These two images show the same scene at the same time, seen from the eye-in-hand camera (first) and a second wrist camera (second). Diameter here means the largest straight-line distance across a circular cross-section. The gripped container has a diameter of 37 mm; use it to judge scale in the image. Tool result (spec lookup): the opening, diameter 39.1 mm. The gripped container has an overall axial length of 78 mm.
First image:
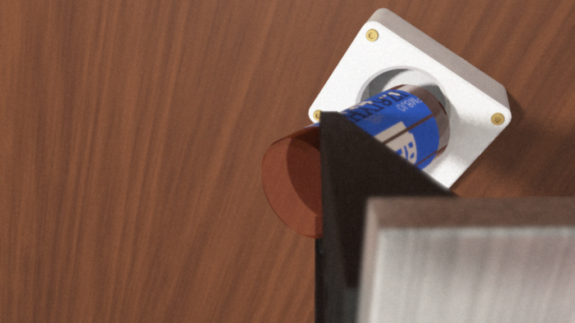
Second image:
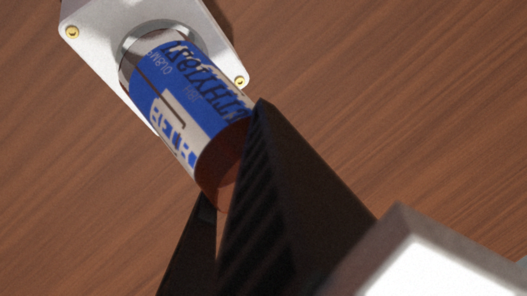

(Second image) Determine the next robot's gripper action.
Tilt the gripped container's tail end 20° to the left and 15° toward the viewer, pivoting on its leading end. Move the gripped container 3.6 mm to the right and 5.3 mm away from the viewer. Then slide it straight in.

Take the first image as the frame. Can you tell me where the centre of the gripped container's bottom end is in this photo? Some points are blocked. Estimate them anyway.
(412, 124)

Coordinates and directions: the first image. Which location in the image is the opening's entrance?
(401, 111)

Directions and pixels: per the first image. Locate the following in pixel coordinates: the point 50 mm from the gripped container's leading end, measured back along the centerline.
(345, 162)

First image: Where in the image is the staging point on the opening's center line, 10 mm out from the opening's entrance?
(398, 119)

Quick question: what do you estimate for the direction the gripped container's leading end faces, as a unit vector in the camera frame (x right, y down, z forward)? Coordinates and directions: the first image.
[0.67, -0.34, 0.66]

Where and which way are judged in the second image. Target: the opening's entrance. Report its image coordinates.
(163, 63)

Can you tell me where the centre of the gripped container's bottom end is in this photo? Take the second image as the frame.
(155, 63)

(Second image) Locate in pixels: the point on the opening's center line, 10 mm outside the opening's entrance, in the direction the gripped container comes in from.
(166, 73)

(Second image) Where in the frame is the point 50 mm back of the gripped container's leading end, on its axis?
(217, 132)

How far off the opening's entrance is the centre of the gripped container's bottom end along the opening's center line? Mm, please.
8.6 mm

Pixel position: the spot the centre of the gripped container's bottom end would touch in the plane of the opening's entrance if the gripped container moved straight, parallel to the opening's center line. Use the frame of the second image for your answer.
(153, 54)

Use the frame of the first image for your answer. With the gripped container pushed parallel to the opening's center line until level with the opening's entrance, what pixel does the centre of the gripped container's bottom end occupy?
(414, 117)

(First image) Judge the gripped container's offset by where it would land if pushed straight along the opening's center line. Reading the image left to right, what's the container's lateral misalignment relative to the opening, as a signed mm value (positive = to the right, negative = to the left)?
+6.3 mm

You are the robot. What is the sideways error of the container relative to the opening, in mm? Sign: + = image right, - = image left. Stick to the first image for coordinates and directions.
+6.3 mm
